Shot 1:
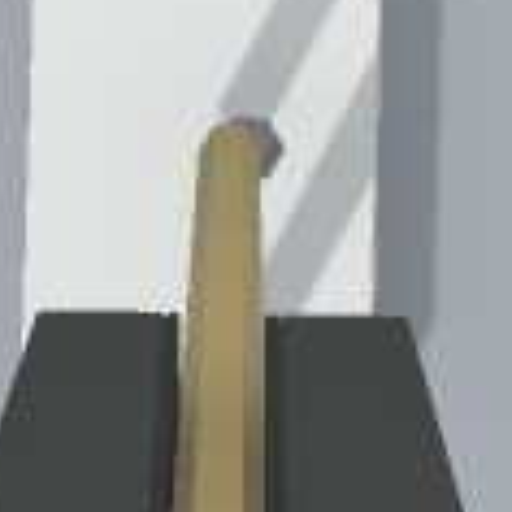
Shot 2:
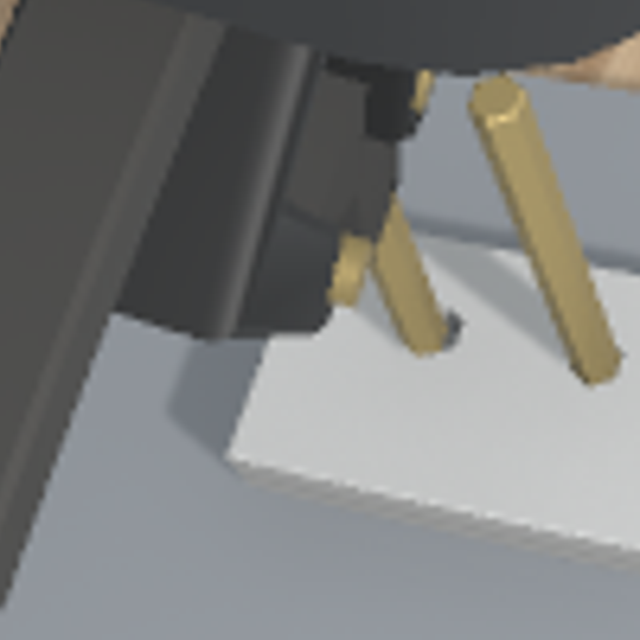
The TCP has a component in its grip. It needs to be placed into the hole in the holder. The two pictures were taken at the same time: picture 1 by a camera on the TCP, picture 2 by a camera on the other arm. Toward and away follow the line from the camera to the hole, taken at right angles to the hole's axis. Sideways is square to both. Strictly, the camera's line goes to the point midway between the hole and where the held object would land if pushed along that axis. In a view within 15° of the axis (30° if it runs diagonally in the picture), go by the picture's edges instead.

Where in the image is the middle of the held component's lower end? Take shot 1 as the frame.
[229, 149]
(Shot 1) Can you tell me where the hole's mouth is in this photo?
[250, 148]
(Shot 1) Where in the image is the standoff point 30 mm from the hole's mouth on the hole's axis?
[250, 317]
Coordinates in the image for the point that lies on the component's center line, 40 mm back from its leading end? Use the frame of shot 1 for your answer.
[220, 454]
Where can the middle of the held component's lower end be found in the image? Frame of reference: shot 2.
[424, 336]
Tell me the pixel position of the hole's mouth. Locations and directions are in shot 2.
[437, 330]
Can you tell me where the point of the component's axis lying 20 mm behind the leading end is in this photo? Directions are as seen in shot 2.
[386, 241]
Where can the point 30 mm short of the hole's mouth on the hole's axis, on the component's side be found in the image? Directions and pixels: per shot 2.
[359, 177]
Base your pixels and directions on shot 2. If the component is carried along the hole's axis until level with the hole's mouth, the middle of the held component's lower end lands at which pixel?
[428, 343]
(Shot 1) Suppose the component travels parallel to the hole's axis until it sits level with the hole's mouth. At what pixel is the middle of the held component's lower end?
[229, 142]
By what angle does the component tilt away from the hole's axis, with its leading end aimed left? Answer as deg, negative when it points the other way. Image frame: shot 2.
2.7
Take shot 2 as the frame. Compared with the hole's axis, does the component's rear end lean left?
No
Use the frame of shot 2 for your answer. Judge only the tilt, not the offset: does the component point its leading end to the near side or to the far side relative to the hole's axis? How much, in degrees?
Far side, 2.4°
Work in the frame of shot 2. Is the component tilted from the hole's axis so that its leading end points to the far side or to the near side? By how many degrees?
Far side, 2.4°
